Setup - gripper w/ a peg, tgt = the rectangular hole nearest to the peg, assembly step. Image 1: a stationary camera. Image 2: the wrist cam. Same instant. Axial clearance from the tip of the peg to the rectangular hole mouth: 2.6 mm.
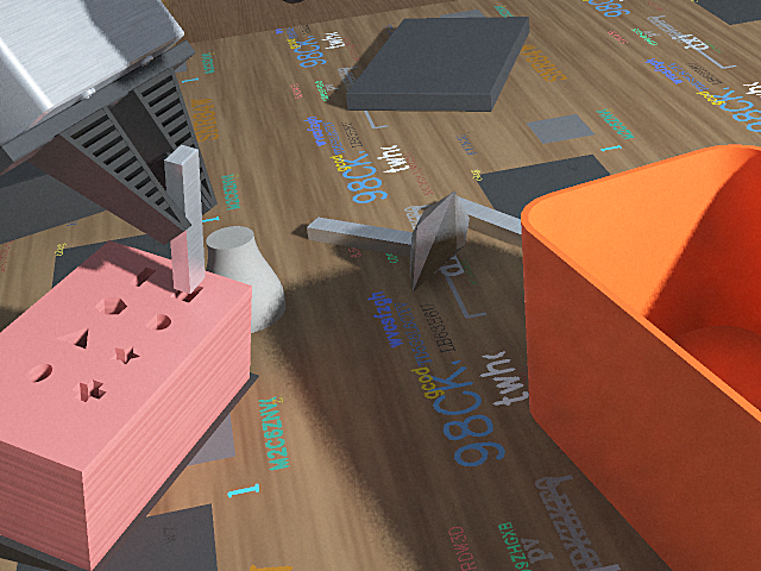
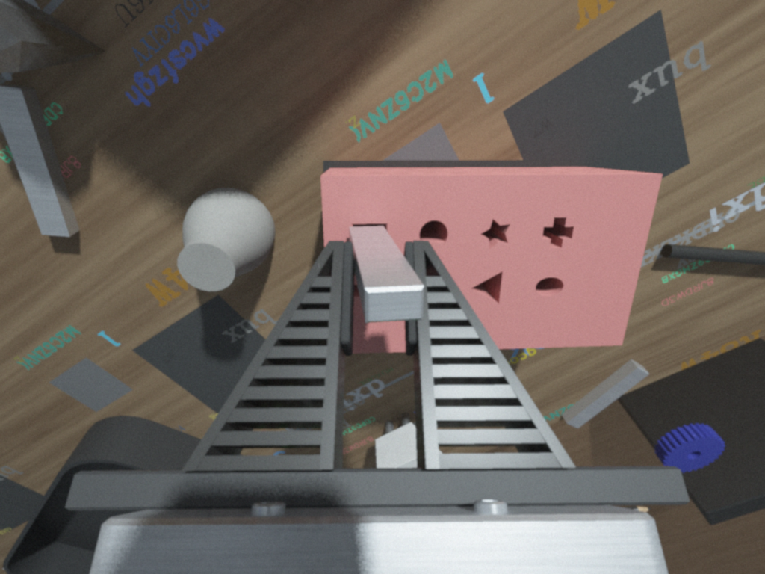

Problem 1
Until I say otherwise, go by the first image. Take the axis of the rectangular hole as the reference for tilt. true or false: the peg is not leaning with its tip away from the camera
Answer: false

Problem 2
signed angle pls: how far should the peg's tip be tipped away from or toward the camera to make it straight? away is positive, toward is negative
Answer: -3°

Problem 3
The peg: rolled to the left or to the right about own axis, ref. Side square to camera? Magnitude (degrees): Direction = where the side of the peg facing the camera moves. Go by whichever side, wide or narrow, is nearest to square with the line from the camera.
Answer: Left, 32°

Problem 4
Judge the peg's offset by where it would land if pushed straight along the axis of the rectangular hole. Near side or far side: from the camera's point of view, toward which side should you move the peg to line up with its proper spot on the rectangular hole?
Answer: Near side

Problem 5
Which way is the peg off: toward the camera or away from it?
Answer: Away from the camera, 0.9 mm.

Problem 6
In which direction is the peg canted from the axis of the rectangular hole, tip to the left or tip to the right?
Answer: Right

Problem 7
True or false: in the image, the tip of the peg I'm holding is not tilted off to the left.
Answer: True
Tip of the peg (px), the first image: [189, 284]
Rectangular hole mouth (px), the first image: [187, 291]
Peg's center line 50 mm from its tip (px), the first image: [182, 167]
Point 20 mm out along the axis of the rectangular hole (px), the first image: [187, 245]
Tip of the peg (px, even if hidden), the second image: [366, 236]
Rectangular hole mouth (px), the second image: [369, 235]
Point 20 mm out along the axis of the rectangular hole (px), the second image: [371, 251]
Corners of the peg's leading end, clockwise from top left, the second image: [351, 228], [381, 227], [381, 245], [351, 245]
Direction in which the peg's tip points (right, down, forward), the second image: [-0.13, -0.34, 0.93]
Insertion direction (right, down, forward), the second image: [-0.06, -0.34, 0.94]
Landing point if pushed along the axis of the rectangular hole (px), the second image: [366, 235]
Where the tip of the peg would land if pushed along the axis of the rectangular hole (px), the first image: [189, 290]

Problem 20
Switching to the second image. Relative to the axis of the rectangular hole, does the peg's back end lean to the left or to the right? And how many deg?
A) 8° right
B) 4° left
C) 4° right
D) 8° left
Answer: C
